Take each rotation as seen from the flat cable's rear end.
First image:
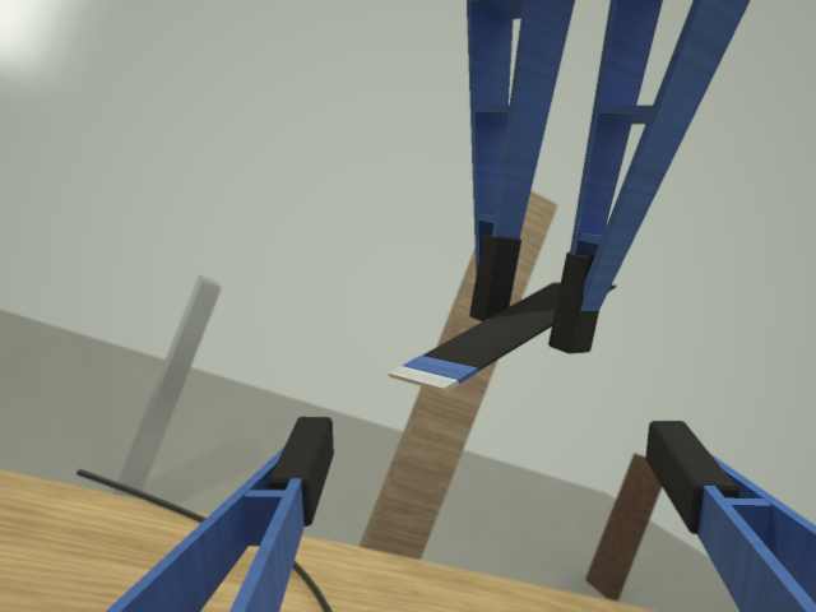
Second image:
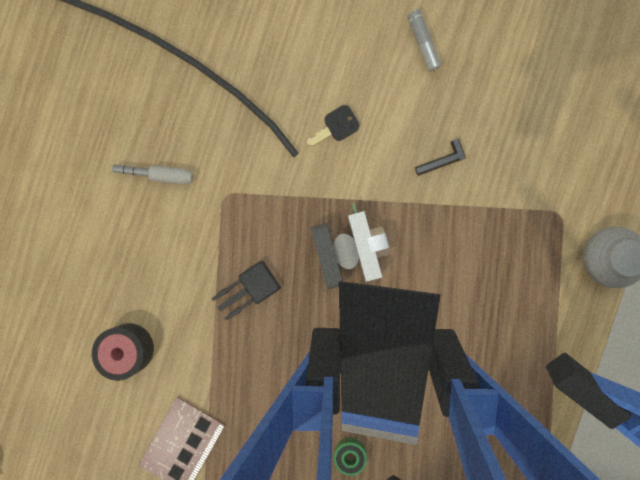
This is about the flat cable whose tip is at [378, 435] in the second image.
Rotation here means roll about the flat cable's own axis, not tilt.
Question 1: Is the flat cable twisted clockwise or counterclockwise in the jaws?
Clockwise
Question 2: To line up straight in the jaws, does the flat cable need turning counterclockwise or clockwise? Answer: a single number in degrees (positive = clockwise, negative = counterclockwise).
-11
